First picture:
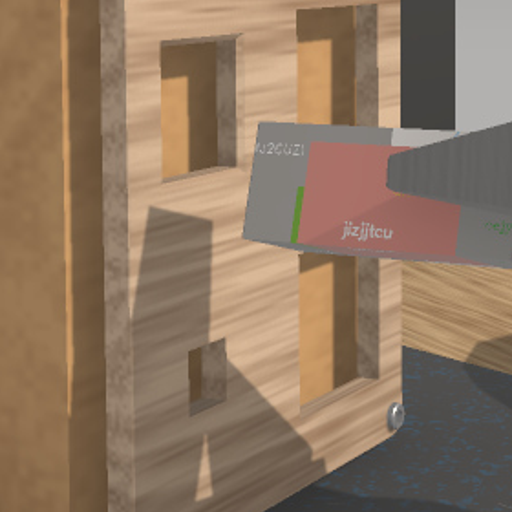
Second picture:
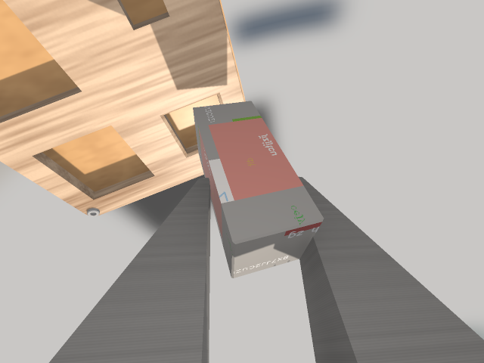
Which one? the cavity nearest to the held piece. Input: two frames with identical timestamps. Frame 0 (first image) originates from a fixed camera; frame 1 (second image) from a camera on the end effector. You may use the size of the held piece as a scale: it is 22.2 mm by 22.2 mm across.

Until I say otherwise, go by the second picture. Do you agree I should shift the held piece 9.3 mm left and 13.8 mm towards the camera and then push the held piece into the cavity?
No. That move goes the wrong way. Turn the held piece 16 deg counterclockwise, as seen from its back end. Shift the held piece 9.3 mm left and 13.8 mm away from the camera. Then push it straight in.
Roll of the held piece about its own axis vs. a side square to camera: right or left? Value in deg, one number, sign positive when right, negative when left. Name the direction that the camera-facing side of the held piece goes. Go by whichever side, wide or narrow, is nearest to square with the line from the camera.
17
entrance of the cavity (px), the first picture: (204, 109)
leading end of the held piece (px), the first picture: (279, 187)
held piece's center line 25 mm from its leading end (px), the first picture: (394, 195)
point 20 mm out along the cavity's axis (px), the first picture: (290, 113)
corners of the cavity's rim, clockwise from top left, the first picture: (164, 47), (240, 39), (242, 167), (166, 185)
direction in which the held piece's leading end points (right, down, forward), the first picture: [-0.93, -0.03, 0.37]
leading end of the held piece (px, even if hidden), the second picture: (223, 128)
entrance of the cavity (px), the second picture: (201, 128)
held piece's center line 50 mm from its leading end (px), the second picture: (266, 235)
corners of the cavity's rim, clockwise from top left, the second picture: (163, 116), (217, 95), (232, 137), (187, 155)
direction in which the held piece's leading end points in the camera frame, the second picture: [-0.29, -0.73, 0.62]
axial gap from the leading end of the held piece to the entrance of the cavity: 23.6 mm
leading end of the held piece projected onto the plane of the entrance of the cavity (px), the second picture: (211, 99)
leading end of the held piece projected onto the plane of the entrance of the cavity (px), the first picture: (176, 181)
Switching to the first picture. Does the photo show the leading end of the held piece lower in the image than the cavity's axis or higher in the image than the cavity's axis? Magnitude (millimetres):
lower, 14.6 mm
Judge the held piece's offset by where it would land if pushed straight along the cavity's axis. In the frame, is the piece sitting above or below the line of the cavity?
Below
